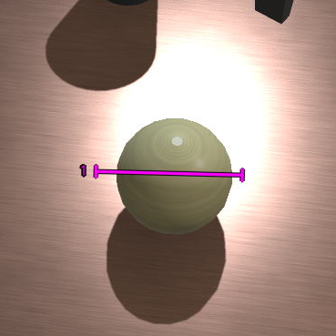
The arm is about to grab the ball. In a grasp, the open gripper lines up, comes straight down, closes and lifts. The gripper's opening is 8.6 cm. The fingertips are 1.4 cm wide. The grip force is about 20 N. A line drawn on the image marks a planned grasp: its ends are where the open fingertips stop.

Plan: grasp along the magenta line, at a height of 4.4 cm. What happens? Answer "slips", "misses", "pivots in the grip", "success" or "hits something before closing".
success
